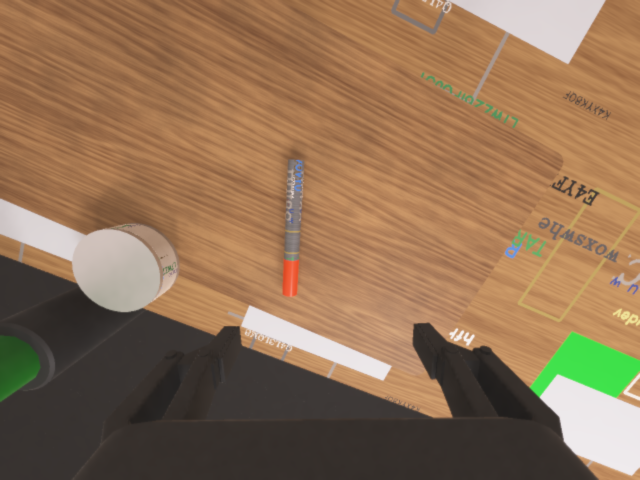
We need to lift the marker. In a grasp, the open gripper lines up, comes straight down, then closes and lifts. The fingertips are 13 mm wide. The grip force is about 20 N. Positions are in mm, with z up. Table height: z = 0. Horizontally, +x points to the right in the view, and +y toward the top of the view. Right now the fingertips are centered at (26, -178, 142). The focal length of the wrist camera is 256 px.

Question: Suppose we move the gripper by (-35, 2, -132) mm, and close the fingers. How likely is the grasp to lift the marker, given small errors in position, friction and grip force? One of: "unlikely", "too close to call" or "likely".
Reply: too close to call

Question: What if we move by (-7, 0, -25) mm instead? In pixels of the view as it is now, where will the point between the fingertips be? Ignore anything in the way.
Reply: (314, 311)

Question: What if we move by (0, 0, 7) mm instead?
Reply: (326, 343)

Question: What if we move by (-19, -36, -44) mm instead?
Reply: (300, 342)

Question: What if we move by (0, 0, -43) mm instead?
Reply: (325, 299)
